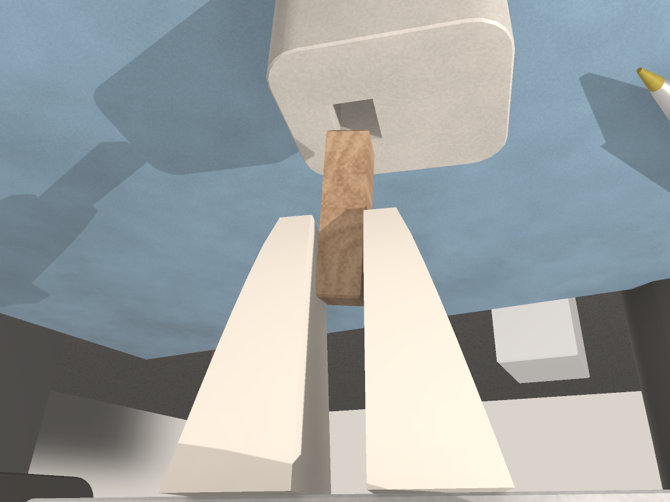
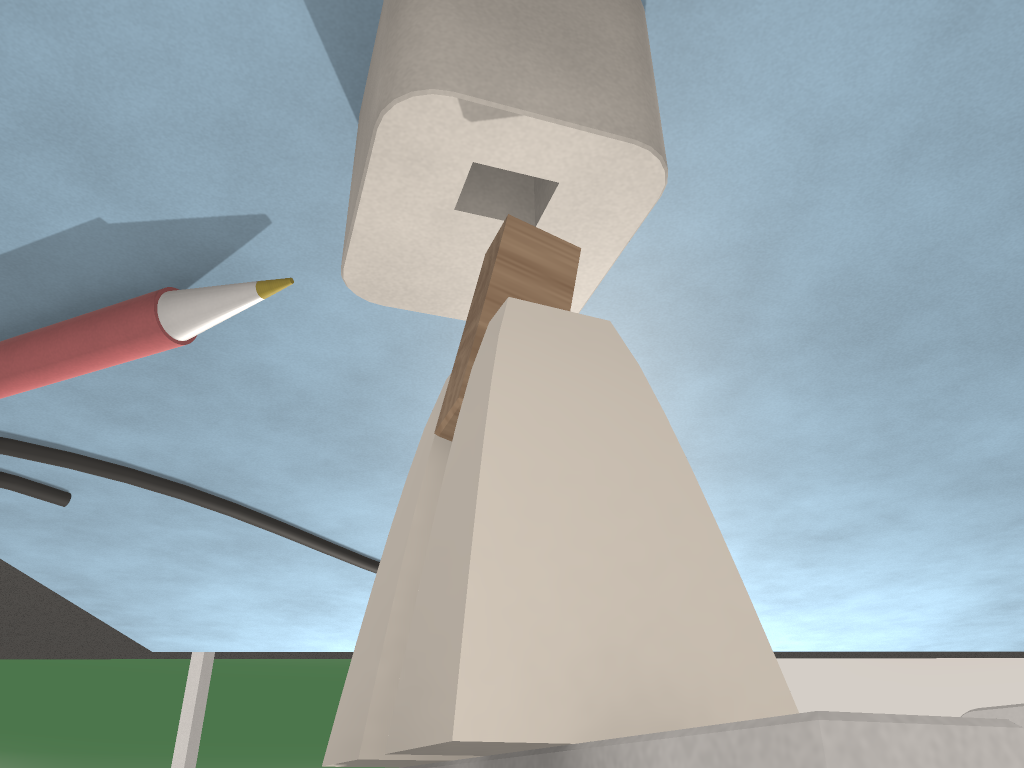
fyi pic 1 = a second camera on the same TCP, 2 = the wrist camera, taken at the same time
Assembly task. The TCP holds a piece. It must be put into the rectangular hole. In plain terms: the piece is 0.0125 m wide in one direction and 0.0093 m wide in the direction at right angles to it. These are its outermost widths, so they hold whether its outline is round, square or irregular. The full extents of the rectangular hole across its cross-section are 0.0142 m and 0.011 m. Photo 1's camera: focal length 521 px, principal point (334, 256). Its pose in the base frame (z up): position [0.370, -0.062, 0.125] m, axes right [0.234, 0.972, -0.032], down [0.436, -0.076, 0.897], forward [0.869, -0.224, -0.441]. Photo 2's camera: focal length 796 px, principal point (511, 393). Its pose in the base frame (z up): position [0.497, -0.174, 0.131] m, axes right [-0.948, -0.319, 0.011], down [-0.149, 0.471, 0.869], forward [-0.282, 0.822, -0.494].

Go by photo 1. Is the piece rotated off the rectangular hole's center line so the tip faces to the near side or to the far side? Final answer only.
near side

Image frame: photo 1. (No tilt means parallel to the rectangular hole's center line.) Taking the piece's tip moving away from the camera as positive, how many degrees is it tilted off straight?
-13°

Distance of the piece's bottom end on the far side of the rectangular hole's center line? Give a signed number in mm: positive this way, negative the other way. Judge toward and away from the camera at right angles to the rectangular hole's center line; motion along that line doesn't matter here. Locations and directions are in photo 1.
-4

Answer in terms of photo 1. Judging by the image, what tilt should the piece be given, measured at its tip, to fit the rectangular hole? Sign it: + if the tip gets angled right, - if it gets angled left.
-2°

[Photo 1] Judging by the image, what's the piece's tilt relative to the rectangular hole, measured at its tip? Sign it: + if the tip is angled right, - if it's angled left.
2°

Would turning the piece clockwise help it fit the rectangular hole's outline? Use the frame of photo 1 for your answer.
No.
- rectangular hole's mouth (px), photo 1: (355, 122)
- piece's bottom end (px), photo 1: (351, 141)
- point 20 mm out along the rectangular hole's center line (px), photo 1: (353, 191)
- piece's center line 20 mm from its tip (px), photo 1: (346, 226)
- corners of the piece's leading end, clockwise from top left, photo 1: (329, 130), (366, 129), (372, 151), (338, 152)
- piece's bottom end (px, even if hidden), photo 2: (533, 248)
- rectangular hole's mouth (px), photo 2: (505, 196)
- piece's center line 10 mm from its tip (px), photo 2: (522, 293)
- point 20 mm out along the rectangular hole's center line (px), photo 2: (506, 297)
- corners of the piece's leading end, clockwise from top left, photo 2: (510, 215), (576, 246), (553, 279), (490, 250)
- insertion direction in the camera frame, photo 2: [-0.01, -0.87, 0.49]
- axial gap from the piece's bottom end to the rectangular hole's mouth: 9 mm
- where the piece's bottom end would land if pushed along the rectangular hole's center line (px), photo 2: (531, 203)
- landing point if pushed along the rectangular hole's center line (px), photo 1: (352, 109)

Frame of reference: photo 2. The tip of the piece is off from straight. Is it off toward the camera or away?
away
